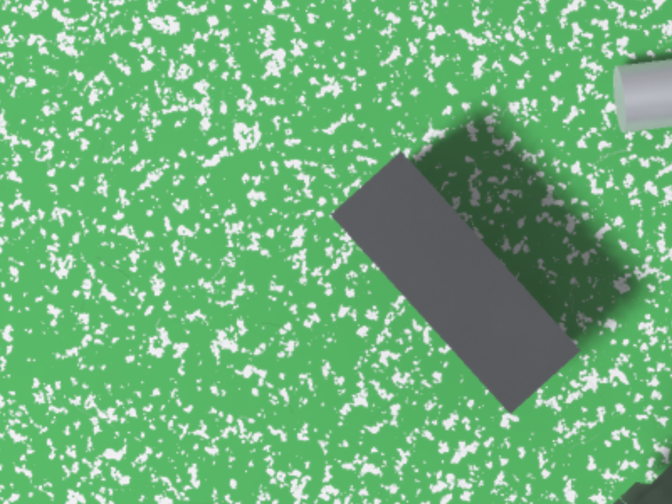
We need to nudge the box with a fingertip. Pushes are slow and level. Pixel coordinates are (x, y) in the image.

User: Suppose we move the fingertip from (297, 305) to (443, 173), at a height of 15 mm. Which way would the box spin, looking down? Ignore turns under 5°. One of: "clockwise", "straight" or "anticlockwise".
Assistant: clockwise
